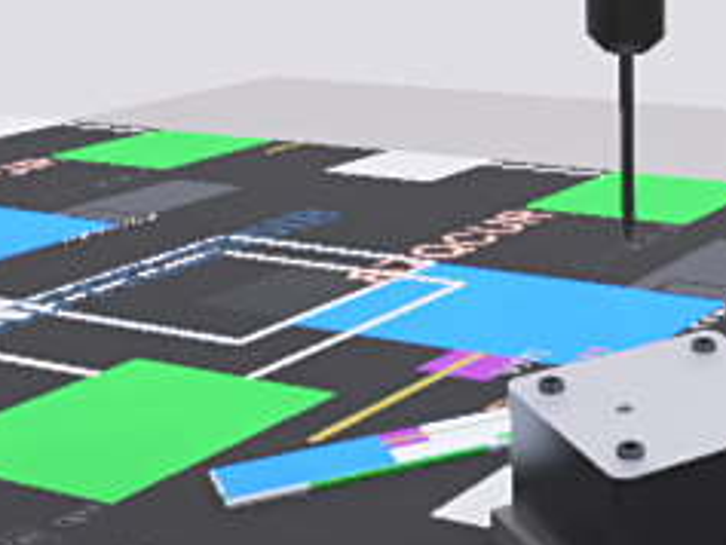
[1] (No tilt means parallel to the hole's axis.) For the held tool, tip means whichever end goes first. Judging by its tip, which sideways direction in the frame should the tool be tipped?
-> Left
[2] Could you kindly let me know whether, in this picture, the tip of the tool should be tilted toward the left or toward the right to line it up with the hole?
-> The tip should be tilted toward the left.
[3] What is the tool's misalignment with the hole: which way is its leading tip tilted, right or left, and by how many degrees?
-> Right, 2 degrees
